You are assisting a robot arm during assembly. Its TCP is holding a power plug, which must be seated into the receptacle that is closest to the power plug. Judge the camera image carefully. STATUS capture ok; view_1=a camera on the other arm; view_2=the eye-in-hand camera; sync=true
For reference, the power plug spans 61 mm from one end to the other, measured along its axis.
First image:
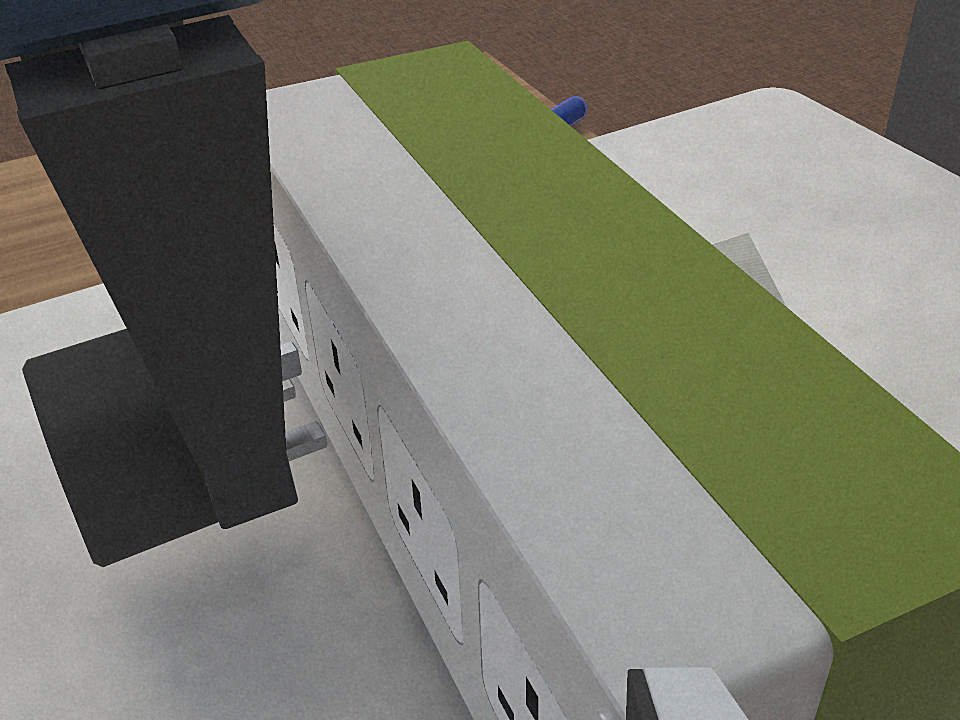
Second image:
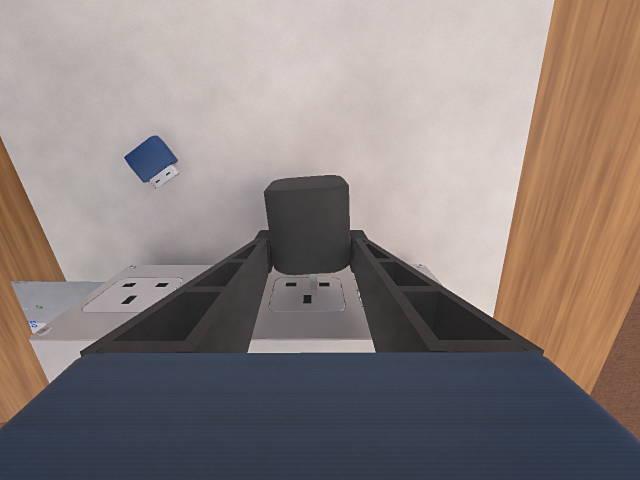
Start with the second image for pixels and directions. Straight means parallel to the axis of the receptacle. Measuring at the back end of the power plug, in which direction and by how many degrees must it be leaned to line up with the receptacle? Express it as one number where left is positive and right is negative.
-4°
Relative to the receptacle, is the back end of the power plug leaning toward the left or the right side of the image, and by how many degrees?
Toward the left side, 4 degrees
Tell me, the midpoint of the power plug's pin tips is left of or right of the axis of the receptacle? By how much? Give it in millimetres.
4.2 mm right
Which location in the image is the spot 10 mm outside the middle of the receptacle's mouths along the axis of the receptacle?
(307, 278)
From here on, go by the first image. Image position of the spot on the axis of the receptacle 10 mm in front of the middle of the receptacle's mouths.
(301, 391)
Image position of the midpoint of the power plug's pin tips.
(301, 380)
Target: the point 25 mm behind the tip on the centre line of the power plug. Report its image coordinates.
(206, 414)
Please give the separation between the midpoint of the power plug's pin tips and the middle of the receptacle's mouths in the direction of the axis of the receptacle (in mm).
8.5
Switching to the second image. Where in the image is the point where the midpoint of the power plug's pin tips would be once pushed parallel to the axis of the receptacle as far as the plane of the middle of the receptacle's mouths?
(314, 292)
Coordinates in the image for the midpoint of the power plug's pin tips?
(314, 280)
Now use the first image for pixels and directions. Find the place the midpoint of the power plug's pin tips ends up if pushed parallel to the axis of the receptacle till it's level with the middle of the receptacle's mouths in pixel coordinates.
(333, 370)
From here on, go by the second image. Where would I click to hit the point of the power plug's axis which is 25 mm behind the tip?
(311, 243)
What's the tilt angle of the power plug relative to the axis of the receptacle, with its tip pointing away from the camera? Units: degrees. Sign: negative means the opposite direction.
0
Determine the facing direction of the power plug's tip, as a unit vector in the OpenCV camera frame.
[0.07, 0.93, 0.35]
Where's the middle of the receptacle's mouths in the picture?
(307, 292)
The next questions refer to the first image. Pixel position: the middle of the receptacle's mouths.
(339, 380)
